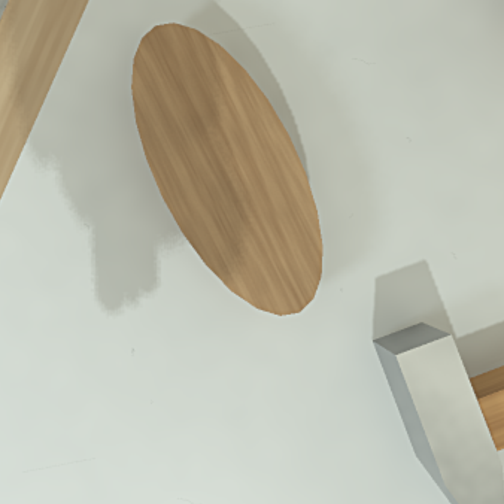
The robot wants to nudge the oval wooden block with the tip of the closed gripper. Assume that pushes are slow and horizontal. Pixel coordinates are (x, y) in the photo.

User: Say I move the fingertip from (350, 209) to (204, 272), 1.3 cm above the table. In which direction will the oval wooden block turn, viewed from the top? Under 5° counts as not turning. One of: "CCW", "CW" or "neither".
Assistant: CW
